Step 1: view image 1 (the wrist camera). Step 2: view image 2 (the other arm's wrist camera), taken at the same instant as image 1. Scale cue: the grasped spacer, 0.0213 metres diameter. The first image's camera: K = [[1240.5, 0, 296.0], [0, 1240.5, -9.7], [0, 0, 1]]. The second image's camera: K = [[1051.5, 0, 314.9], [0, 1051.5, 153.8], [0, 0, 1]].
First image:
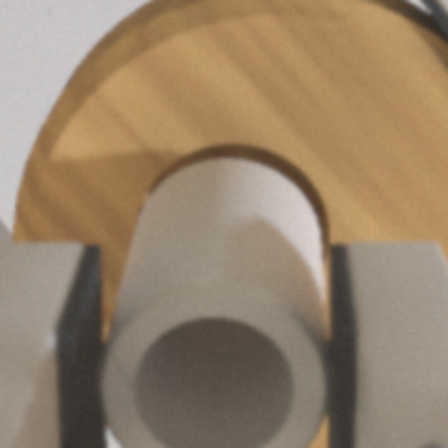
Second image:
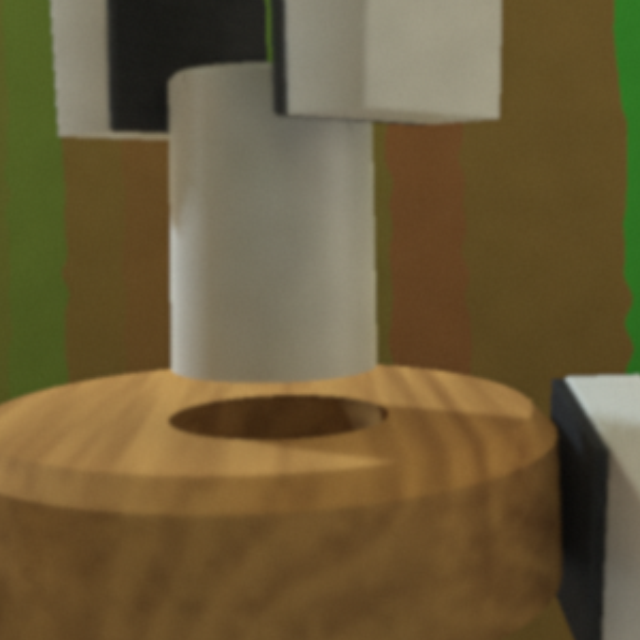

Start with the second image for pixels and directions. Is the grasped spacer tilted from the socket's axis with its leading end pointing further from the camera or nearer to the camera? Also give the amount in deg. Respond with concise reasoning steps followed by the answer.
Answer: If it were straight, the grasped spacer would be seen about 81° from end-on
It's seen about 81° from end-on
Its tail end leans 81 - 81 = 0°
=> 0°
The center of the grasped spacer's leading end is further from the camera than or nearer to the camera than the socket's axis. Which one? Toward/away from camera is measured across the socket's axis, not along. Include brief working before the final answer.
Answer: The second image: leading end at [274, 365], socket at [278, 415]
The first image: leading end at [227, 246], socket at [232, 235]
Let g be the gap along the axis, d the offset away from the second image's camera, and s the offset to the right in the second image
s ≈ -0.3 mm
In the second image it looks 5.0 mm out along the axis: 0.98 g + 0.2 d = 5.0
In the first image it looks -0.5 mm across the axis (right is positive): 0.71 d - 0.7 s = -0.5
Solving: g = 5.3 mm, d = -1.0 mm
=> Nearer
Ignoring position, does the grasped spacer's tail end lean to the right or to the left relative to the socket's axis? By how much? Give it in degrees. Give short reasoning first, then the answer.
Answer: Leading end at [274, 365]
30 mm back along its center line: [270, 79]
If it were straight, that would be at [268, 79]
The difference has a component of 2.4 px to the right
At about 9.47 px/mm, that's 2.4 / 9.47 = 0.3 mm
Its tail end leans asin(0.3 / 30) = 1° that way, so its leading end points to the left
=> 1° right
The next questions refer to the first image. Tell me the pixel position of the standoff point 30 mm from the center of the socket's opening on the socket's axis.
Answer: [223, 365]
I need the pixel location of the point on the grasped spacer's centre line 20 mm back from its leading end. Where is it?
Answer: [219, 333]
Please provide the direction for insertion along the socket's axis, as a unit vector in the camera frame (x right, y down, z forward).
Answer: [-0.02, -0.22, 0.98]
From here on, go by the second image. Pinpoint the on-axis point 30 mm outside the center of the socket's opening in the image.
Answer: [272, 130]
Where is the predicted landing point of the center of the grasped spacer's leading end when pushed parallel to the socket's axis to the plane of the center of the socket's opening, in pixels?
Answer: [276, 417]
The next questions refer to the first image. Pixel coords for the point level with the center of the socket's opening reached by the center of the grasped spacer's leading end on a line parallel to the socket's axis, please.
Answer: [228, 227]
